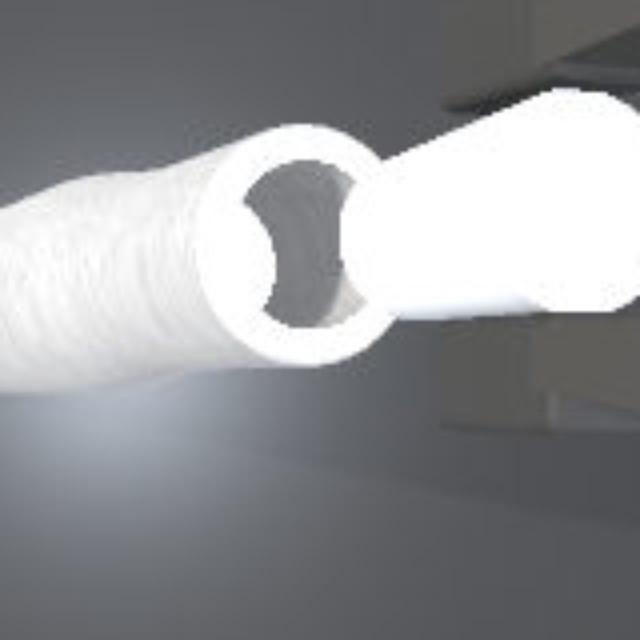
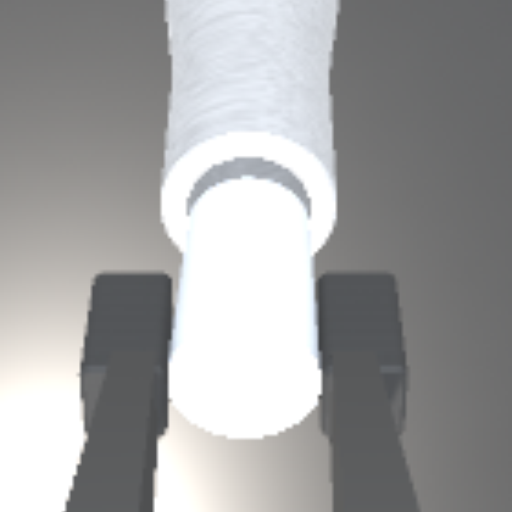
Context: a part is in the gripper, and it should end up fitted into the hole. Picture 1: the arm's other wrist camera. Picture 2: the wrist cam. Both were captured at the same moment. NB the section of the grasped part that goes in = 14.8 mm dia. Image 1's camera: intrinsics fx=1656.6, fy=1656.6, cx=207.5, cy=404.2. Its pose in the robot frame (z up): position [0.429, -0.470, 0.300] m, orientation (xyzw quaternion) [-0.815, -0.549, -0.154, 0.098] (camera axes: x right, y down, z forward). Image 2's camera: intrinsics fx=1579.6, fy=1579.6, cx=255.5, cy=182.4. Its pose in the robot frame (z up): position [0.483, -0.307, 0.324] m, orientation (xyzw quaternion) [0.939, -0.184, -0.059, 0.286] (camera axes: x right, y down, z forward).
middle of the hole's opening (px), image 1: [310, 245]
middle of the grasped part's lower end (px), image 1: [415, 238]
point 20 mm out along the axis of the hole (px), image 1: [417, 224]
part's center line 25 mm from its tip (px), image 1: [574, 202]
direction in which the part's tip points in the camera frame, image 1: [-0.32, 0.00, 0.95]
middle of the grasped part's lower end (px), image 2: [248, 227]
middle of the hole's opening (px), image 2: [248, 208]
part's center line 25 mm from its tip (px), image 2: [243, 377]
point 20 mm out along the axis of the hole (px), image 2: [247, 312]
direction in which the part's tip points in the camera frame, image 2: [0.02, -0.59, 0.81]
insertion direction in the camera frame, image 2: [0.00, -0.56, 0.83]
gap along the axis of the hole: 1.06 cm
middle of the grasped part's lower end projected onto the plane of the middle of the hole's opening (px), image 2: [249, 175]
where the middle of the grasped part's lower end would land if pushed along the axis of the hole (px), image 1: [359, 248]
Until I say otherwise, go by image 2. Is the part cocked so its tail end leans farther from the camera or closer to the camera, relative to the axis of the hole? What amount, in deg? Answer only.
farther, 2°
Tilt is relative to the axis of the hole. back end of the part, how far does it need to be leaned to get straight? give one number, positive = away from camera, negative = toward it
-2°
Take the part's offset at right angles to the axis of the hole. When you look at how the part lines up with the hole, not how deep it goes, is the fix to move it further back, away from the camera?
Yes
